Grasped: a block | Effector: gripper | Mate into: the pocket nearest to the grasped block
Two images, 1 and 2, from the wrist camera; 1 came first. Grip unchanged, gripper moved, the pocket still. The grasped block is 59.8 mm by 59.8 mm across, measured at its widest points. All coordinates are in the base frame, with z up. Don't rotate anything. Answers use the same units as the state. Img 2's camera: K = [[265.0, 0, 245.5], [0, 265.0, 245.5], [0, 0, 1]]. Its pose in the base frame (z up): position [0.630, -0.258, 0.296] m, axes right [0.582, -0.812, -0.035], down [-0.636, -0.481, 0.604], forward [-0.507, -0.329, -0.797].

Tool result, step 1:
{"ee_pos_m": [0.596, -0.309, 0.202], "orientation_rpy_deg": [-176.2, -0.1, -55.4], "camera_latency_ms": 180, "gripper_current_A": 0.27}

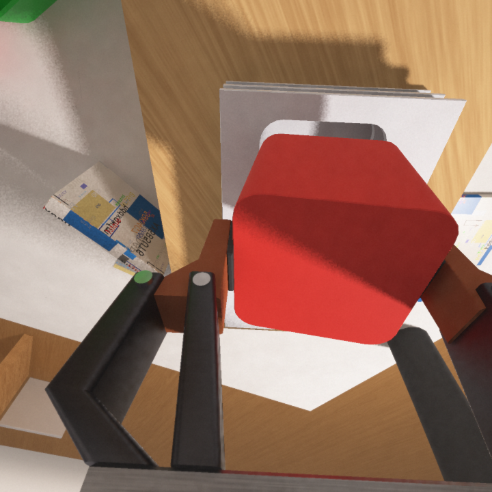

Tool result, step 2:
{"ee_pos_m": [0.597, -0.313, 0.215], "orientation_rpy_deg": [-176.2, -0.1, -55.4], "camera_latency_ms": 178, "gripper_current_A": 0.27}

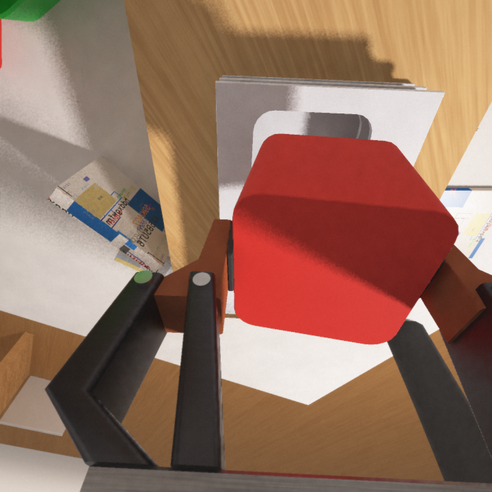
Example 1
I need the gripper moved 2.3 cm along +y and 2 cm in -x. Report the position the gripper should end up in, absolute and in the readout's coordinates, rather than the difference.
[0.577, -0.290, 0.215]

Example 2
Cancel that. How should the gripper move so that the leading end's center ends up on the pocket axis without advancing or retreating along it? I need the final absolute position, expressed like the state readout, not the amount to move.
[0.597, -0.312, 0.215]

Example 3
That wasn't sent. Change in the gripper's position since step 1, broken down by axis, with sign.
[0.001, -0.004, 0.013]

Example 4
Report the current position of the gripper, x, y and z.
[0.597, -0.313, 0.215]

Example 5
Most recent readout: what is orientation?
[-176.2, -0.1, -55.4]
